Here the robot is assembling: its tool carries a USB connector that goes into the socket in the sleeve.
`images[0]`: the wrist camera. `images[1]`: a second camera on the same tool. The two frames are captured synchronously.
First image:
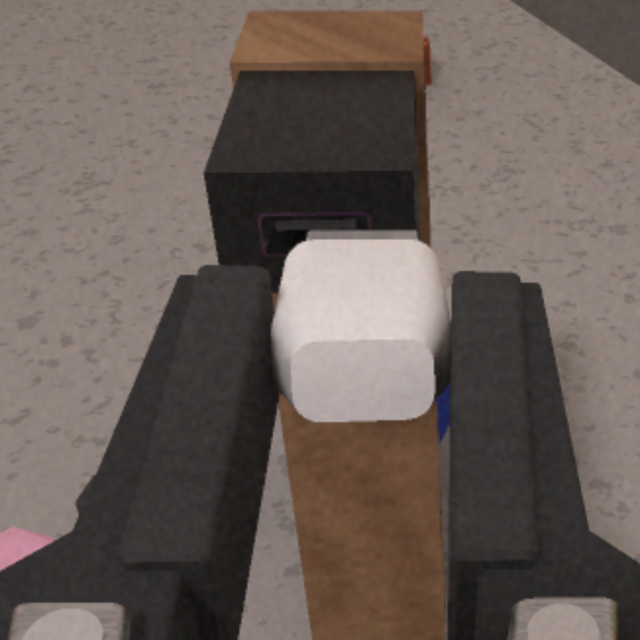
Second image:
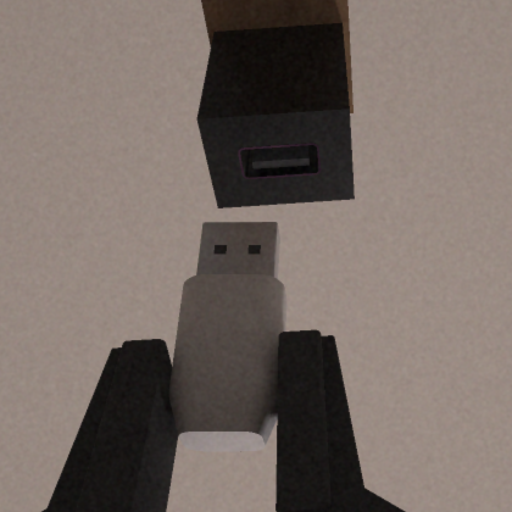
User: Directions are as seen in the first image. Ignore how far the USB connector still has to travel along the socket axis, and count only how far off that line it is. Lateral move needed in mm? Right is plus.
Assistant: -5.5 mm

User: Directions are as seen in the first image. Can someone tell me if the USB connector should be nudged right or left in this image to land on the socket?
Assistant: It should be nudged left.

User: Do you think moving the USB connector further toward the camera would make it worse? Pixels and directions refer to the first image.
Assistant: Yes

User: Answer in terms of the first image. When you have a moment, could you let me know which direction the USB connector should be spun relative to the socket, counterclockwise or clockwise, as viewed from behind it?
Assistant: Counterclockwise

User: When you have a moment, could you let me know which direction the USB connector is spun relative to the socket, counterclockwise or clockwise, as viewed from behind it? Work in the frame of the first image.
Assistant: Clockwise

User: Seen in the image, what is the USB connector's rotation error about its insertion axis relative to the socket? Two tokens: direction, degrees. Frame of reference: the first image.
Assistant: clockwise 2

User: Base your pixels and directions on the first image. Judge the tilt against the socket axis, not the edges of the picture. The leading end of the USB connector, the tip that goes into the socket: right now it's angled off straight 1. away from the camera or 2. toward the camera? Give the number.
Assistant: 1

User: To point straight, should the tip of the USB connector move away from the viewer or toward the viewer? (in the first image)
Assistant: toward

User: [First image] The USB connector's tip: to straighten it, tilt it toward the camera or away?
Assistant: Toward, by 13°.
